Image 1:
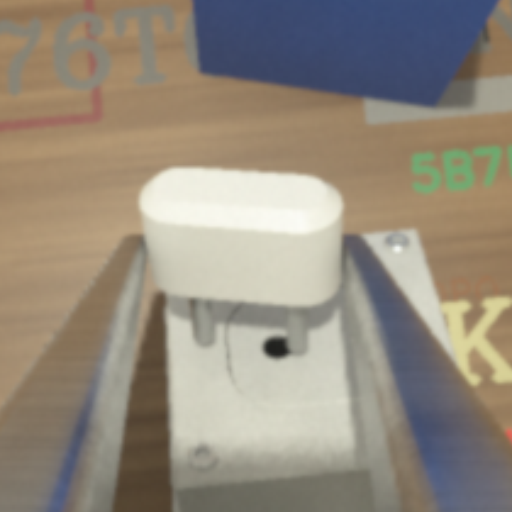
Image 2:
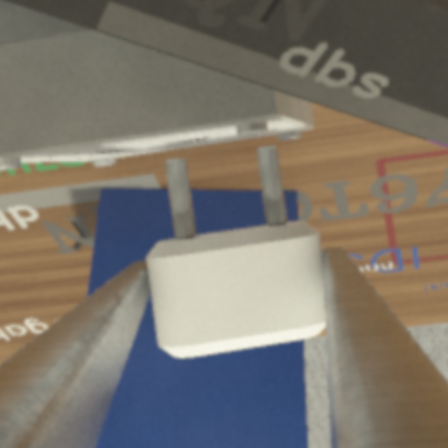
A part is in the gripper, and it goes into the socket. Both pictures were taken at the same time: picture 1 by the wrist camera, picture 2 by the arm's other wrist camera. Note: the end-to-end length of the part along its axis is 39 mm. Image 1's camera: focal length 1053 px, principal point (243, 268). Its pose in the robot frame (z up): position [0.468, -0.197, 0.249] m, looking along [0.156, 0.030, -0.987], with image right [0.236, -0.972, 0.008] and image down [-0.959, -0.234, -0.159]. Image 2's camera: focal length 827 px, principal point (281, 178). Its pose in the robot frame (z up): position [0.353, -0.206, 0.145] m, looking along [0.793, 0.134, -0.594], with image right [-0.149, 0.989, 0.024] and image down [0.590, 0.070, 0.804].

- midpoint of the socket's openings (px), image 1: (324, 342)
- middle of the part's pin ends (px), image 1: (250, 341)
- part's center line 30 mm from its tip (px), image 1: (242, 229)
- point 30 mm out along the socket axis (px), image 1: (323, 232)
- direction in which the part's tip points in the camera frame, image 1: [0.06, 0.72, 0.69]
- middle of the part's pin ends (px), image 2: (221, 153)
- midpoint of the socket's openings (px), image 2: (151, 146)
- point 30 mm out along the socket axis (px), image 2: (170, 287)
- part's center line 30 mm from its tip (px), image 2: (240, 297)
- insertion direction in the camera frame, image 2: [-0.13, -0.99, -0.01]
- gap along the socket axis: 3.5 mm
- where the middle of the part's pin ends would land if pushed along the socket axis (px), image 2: (219, 136)
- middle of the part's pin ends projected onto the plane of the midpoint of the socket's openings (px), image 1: (251, 353)
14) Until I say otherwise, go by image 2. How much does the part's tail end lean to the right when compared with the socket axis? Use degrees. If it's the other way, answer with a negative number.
0
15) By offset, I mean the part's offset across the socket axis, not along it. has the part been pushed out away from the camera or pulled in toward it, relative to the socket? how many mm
pulled in toward the camera, 4.6 mm
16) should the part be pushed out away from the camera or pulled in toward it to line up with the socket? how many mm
pushed out away from the camera, 4.6 mm
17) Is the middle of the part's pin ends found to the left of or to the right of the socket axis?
right
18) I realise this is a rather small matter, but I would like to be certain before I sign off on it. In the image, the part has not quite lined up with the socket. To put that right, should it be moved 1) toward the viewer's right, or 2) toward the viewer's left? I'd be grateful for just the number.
2
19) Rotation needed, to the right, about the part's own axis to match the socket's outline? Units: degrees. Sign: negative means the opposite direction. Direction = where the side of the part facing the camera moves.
-15
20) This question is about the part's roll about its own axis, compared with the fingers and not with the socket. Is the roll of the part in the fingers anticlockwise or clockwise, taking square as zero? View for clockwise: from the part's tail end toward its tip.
clockwise
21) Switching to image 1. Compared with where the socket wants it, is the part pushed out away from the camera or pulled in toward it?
Pulled in
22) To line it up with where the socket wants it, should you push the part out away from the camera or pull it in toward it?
Push out
